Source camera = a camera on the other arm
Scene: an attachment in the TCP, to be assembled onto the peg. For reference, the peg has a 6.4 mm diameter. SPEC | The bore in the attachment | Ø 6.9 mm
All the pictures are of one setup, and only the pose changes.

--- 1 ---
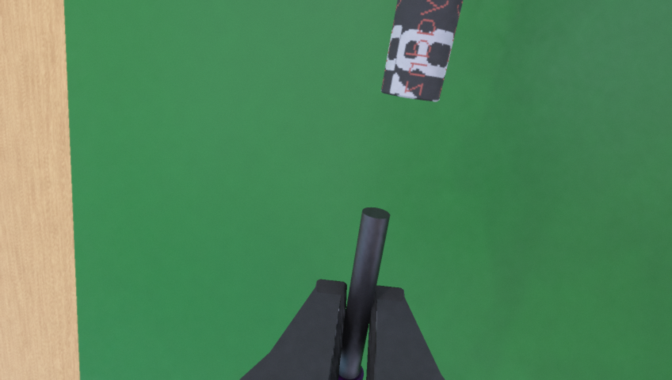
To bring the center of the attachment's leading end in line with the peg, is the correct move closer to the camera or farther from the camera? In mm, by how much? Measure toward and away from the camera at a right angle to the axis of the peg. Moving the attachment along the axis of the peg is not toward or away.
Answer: Farther, 3 mm
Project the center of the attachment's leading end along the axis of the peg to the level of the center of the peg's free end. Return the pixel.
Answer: [385, 219]

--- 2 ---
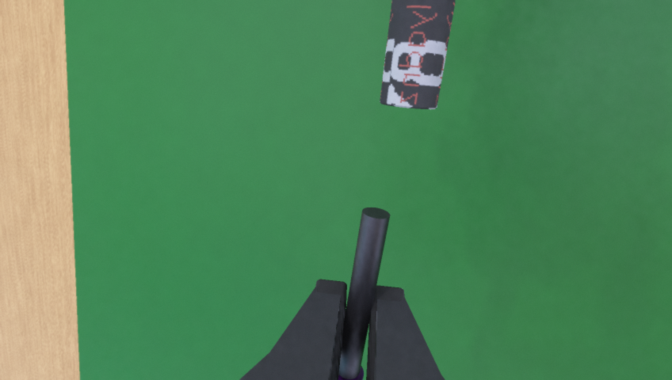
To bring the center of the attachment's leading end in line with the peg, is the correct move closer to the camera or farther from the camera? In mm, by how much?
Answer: Farther, 1 mm
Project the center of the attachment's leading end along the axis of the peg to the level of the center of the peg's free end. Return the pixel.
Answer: [386, 216]

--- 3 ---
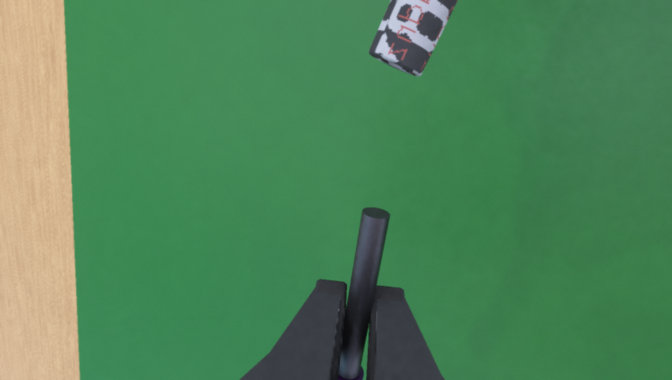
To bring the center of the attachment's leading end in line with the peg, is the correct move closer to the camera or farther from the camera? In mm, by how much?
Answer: Farther, 1 mm
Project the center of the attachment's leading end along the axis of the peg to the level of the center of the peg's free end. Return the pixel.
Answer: [368, 212]

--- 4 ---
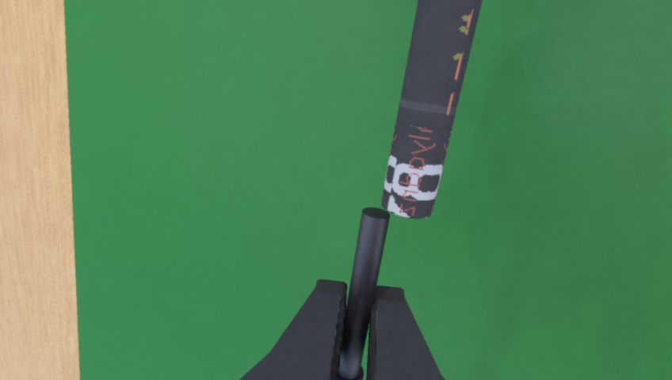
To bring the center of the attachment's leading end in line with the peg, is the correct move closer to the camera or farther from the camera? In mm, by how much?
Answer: Farther, 1 mm
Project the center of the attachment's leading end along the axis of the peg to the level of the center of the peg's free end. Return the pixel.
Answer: [403, 219]

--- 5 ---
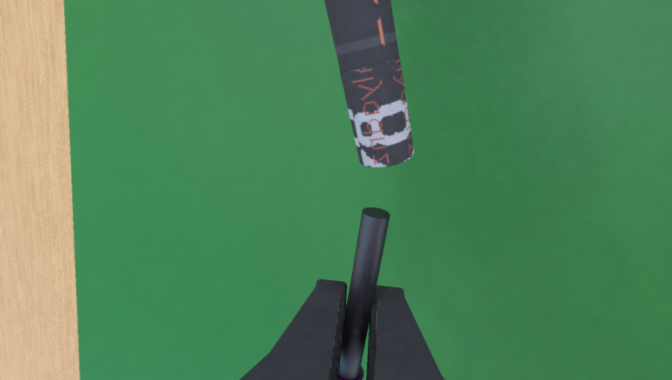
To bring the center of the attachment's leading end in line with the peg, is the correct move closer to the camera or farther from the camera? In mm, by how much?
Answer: Farther, 3 mm
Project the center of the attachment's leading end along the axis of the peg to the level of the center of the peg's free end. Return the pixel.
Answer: [375, 217]

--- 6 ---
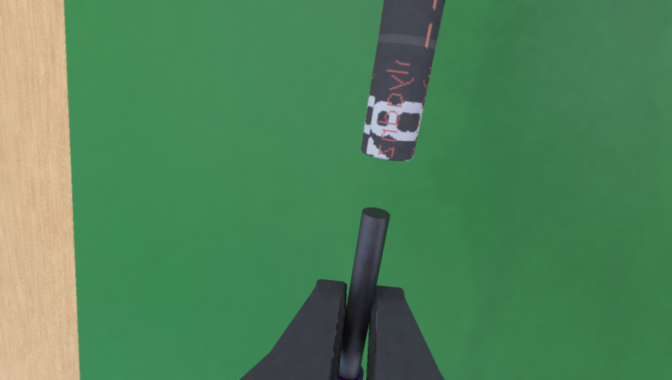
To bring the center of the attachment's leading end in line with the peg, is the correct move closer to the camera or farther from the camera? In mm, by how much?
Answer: 0 mm
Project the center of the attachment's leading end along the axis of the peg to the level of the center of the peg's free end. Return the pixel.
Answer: [376, 212]

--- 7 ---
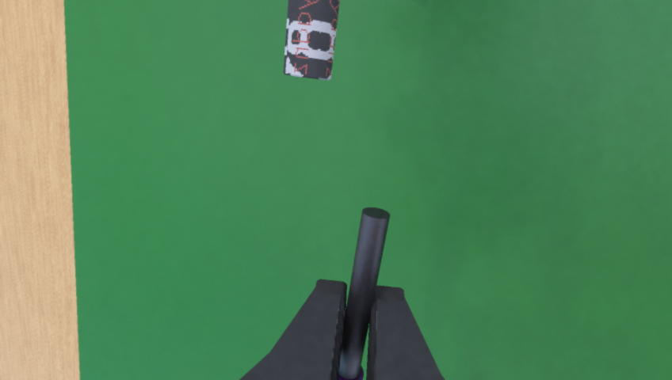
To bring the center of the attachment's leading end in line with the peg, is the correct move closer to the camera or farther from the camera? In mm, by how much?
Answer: Closer, 12 mm
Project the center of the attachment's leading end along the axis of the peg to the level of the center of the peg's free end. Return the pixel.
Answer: [297, 184]
